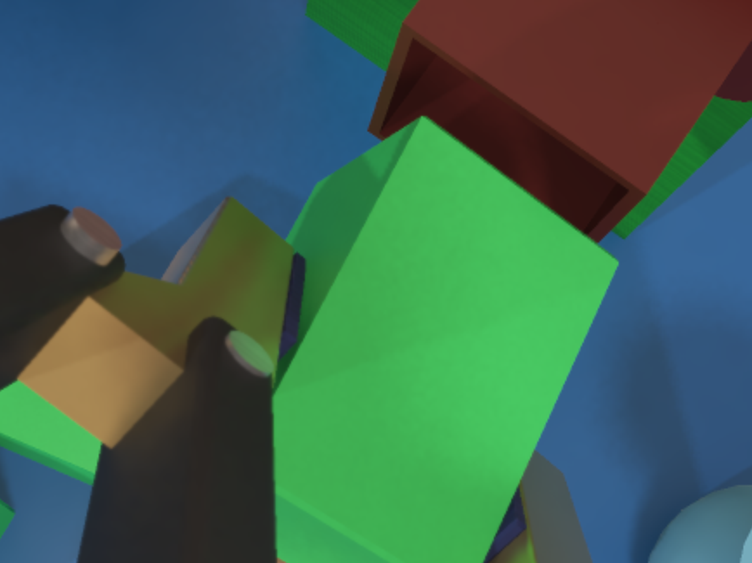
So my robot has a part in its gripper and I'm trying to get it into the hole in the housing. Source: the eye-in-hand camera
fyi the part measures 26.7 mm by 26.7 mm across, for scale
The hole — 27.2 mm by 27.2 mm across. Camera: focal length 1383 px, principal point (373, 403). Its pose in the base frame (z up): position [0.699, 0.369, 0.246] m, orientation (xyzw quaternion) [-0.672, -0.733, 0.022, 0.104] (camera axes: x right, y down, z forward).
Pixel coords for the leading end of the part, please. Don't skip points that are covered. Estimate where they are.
(462, 216)
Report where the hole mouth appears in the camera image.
(493, 159)
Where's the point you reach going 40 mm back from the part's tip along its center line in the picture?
(304, 530)
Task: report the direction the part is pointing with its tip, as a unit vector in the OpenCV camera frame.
[0.43, -0.85, 0.31]
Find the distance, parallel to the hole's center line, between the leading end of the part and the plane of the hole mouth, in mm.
7 mm
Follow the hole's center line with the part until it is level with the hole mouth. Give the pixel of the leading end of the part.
(497, 167)
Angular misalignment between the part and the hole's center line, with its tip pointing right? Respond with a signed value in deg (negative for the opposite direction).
-8
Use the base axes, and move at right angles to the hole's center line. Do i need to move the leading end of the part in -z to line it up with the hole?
no
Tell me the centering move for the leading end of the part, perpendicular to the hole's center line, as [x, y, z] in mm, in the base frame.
[-0.4, -0.7, 1.1]
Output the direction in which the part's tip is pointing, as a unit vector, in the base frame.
[-0.92, 0.37, -0.11]
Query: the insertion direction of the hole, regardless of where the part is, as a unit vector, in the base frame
[-0.86, 0.50, 0.00]
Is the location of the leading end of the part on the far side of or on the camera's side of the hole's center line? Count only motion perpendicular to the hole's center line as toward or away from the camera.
far side
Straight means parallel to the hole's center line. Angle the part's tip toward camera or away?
toward
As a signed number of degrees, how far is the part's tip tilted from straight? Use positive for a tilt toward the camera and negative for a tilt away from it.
-6°
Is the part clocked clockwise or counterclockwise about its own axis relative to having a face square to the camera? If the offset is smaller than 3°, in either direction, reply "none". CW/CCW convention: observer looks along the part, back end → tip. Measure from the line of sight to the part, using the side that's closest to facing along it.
clockwise
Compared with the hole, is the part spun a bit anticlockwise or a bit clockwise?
clockwise
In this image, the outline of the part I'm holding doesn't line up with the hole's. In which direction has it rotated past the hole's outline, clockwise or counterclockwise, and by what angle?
Clockwise, 17°.
